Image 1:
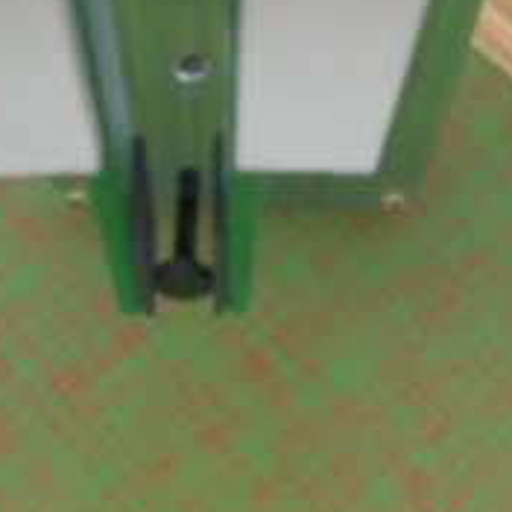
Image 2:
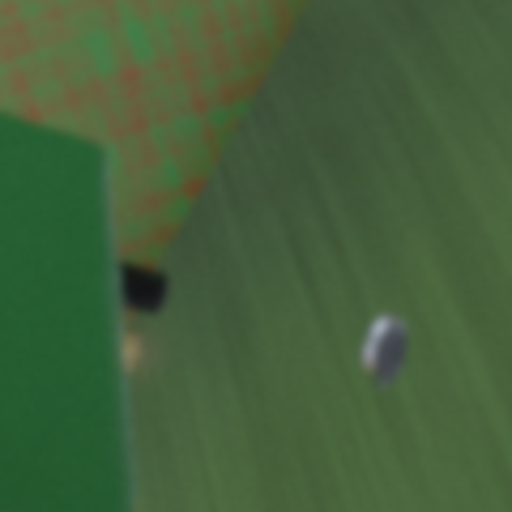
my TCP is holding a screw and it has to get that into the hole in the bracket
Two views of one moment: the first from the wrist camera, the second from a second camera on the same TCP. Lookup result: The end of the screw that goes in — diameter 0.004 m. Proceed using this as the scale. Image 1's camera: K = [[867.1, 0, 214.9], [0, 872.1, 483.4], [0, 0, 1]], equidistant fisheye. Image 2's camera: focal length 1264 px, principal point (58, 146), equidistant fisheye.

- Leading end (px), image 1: (189, 172)
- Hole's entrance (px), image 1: (191, 67)
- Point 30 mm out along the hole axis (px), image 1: (188, 201)
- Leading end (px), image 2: (159, 294)
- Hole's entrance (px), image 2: (385, 351)
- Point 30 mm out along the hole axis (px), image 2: (86, 289)
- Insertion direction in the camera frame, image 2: [0.92, 0.23, 0.30]
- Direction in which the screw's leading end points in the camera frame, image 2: [0.91, 0.28, 0.30]
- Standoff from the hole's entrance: 22.9 mm
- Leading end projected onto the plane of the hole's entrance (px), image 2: (380, 340)
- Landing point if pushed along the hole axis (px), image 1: (191, 73)
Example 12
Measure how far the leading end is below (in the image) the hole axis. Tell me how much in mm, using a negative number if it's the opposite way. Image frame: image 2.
-0.9
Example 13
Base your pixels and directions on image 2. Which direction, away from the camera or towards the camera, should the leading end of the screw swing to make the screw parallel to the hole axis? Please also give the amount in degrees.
Hard to tell from this view: probably between 6° towards and 22° away. I'd look again from closer, or from another side.
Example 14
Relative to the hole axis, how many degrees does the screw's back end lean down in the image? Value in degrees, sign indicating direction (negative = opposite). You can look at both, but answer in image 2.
-2
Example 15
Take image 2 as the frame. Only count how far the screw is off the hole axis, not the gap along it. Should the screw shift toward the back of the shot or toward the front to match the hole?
Toward the front
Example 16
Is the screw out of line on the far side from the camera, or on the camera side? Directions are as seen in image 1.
On the far side from the camera, 1.5 mm.
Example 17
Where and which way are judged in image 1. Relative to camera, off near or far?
Far
